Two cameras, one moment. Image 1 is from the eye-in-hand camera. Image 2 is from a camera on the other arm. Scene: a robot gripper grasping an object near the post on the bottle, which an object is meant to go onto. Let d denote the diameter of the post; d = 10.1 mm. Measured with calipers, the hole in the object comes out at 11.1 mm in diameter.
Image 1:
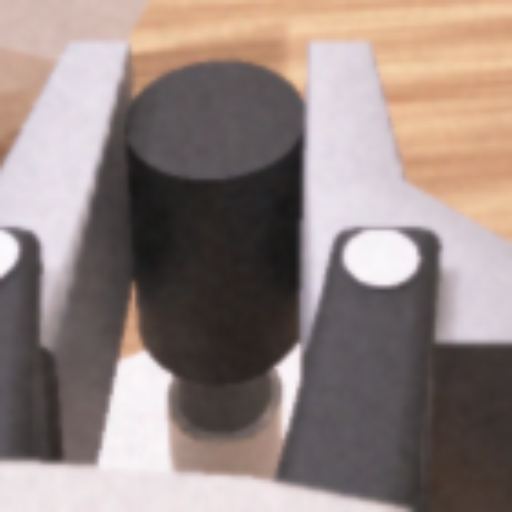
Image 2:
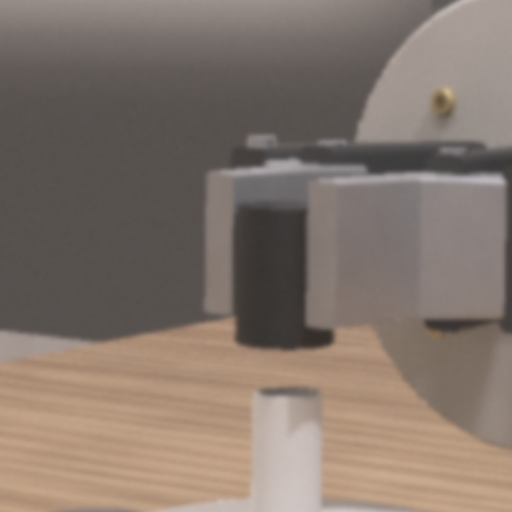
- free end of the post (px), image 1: (225, 391)
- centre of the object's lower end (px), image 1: (223, 314)
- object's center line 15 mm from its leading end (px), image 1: (218, 168)
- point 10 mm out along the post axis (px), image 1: (222, 297)
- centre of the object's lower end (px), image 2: (284, 343)
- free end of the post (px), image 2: (287, 391)
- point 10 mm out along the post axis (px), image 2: (288, 323)
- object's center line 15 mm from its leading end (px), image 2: (287, 240)
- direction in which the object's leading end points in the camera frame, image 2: [-0.03, 1.00, 0.04]
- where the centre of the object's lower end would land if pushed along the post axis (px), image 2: (283, 392)
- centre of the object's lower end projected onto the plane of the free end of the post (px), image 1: (225, 382)
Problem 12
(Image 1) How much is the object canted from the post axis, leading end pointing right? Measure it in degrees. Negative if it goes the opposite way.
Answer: 0.4
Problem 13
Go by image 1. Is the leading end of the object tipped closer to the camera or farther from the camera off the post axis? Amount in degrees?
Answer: 0.7° farther
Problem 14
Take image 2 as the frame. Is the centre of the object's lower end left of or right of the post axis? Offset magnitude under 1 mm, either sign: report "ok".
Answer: ok
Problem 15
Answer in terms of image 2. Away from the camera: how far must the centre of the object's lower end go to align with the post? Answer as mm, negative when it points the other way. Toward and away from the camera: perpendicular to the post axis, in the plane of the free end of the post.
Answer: 1
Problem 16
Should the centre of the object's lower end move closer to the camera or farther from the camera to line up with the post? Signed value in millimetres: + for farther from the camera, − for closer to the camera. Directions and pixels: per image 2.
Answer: 1
